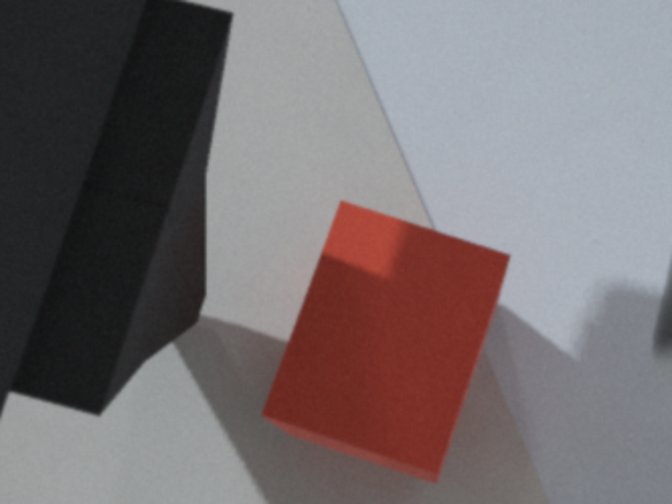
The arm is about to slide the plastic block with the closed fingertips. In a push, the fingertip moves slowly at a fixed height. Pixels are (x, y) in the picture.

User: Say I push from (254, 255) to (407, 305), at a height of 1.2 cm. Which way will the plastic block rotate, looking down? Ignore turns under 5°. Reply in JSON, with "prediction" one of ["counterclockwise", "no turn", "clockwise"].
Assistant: {"prediction": "clockwise"}
